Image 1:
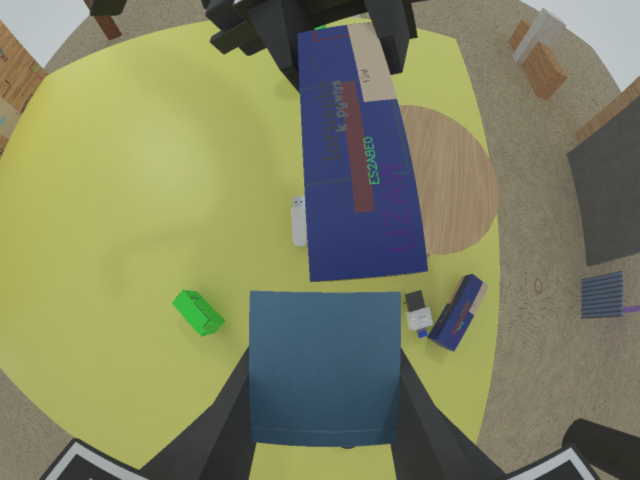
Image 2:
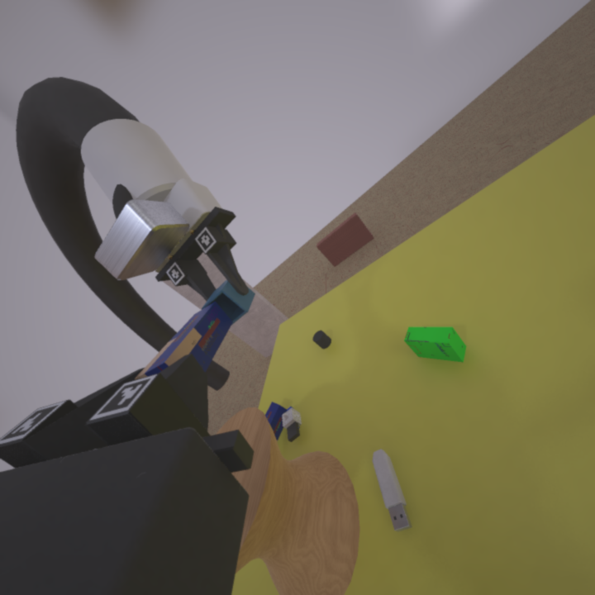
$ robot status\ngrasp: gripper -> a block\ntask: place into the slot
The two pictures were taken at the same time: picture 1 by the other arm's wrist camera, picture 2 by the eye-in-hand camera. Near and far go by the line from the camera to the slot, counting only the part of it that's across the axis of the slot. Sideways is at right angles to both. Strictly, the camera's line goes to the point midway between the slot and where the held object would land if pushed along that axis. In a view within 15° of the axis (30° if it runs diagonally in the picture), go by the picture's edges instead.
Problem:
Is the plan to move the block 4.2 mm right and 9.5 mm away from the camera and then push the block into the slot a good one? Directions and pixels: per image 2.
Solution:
Not yet. That move goes the wrong way. Swing the block's tail end 2.7° right and 5.2° away from the camera, pivoting on its tip. Roll it 10.5° counterclockwise, as seen from its tail end. Shift the block 4.2 mm right and 9.5 mm towards the camera. Then slide it straight in.

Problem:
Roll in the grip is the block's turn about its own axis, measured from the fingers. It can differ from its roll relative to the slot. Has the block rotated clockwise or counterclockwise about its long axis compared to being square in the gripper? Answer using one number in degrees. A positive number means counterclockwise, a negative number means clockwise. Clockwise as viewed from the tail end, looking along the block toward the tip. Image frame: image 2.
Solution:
11.5
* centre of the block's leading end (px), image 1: (369, 277)
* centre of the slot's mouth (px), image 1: (325, 294)
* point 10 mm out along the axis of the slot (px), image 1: (325, 252)
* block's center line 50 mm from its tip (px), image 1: (348, 99)
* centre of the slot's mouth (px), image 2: (224, 310)
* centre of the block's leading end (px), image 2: (213, 318)
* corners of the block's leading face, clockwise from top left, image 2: (194, 313), (215, 301), (233, 322), (212, 333)
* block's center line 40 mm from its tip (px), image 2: (192, 348)
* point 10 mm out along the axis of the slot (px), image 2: (220, 317)
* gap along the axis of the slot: 3.8 mm
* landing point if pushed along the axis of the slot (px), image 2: (215, 315)
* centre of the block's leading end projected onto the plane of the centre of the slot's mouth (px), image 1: (369, 294)
